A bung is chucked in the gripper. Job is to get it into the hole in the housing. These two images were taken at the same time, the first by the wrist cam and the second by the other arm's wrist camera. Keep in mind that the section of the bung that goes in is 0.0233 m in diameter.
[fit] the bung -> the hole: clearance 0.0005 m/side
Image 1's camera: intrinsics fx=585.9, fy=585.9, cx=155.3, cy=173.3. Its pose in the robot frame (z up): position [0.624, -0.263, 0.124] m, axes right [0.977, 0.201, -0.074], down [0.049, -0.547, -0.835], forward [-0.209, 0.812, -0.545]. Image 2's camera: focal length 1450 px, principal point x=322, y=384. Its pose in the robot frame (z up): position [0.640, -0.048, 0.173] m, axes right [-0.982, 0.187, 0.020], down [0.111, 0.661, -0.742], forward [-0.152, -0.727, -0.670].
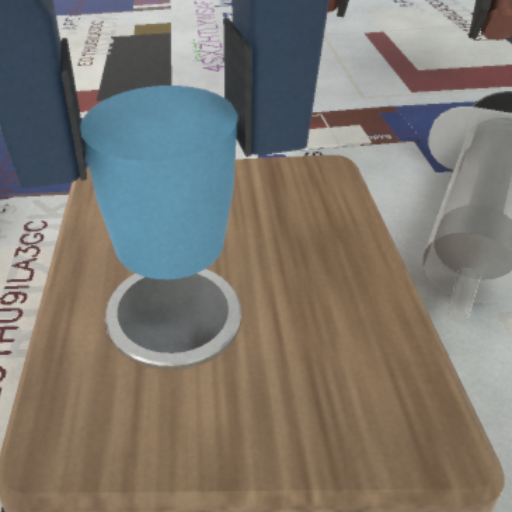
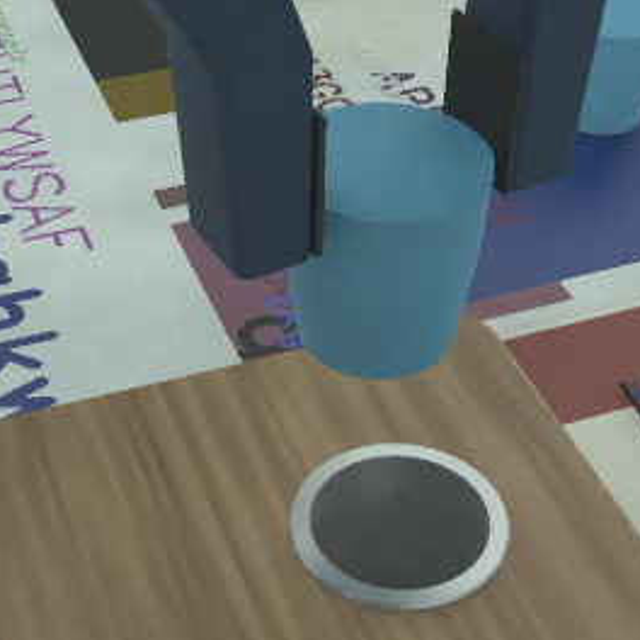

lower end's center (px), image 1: x=169, y=241
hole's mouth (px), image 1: x=172, y=308
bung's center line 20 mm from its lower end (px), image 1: x=160, y=146
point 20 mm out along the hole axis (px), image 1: x=166, y=237
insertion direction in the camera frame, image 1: [0.07, 0.84, 0.54]
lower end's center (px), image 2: x=375, y=327
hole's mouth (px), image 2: x=399, y=519
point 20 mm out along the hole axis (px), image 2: x=408, y=410
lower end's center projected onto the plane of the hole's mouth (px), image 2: x=367, y=475
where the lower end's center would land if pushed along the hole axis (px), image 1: x=177, y=341
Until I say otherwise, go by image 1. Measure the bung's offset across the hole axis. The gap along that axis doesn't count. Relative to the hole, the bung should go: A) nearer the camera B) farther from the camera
B
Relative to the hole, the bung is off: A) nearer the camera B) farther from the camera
A
